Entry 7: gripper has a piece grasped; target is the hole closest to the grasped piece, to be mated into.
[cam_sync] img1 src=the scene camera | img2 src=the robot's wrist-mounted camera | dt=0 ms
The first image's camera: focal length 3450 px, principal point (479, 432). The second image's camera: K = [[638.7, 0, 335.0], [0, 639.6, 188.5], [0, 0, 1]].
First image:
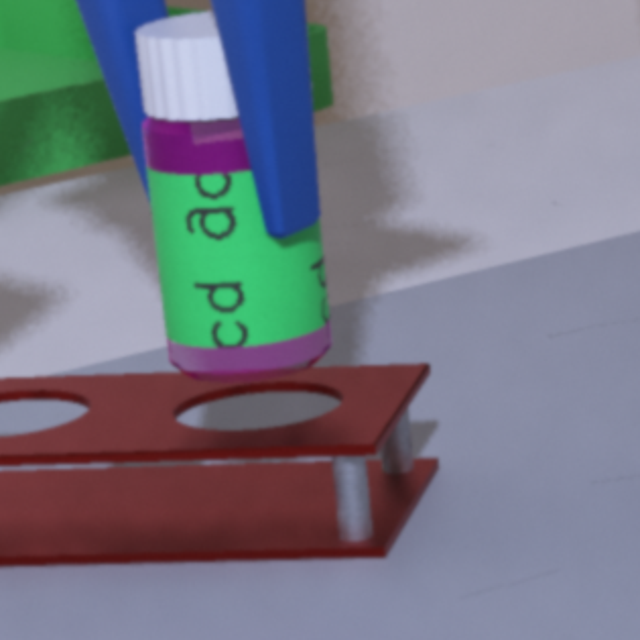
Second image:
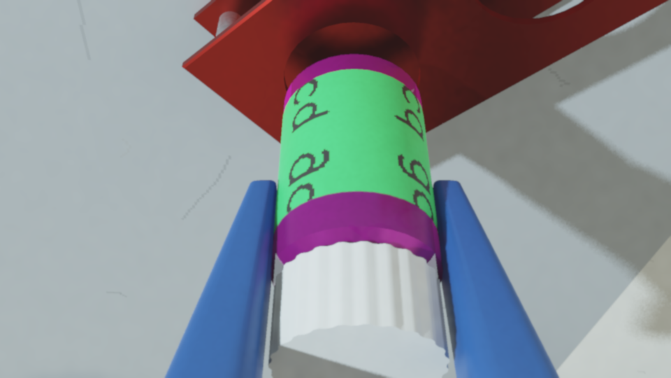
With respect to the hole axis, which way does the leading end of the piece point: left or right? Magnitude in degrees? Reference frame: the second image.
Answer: 0.1 deg right
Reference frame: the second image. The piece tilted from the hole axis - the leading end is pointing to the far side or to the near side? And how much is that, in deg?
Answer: 0.4 deg to the far side
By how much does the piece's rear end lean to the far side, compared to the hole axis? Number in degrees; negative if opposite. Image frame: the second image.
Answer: -0.4
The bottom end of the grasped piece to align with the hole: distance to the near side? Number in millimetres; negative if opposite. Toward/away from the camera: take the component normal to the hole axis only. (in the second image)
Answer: -0.4
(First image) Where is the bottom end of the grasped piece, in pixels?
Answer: (252, 363)
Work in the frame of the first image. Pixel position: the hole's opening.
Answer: (258, 405)
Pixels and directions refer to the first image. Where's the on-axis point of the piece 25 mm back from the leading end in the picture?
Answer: (234, 203)
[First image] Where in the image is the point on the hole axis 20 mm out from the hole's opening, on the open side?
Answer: (245, 278)
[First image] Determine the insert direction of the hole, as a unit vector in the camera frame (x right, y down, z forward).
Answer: [0.08, 0.96, 0.28]
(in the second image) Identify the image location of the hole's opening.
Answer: (351, 80)
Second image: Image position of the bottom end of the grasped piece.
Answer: (352, 102)
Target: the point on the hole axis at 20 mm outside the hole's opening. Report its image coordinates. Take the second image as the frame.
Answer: (353, 155)
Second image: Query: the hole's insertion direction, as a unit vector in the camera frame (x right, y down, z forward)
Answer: [0.00, -0.76, 0.65]
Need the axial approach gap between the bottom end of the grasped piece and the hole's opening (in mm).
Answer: 6.8
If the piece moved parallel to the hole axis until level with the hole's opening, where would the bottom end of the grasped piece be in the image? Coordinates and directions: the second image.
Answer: (351, 78)
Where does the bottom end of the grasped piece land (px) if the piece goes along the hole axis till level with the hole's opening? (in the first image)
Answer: (256, 405)
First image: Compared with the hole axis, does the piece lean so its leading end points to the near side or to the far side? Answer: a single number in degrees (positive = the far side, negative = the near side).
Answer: +0.3
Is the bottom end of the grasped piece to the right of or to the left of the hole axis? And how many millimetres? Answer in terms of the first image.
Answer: 0.3 mm left
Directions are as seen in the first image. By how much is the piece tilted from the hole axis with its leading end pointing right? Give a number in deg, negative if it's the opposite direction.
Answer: +0.3
